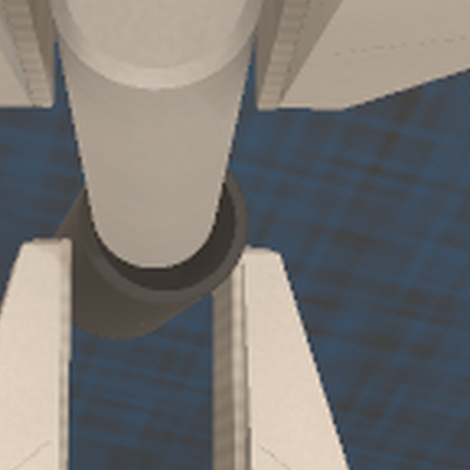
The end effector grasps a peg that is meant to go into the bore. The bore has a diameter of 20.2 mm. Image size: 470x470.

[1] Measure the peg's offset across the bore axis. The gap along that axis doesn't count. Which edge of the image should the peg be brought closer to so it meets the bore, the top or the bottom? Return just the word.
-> bottom
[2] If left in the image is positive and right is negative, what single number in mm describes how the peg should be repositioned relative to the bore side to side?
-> -2.0 mm
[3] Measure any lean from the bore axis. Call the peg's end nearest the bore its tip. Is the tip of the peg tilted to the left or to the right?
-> The tip is tilted to the right.
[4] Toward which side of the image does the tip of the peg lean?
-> Right
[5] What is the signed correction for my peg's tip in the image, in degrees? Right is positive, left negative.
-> -9°
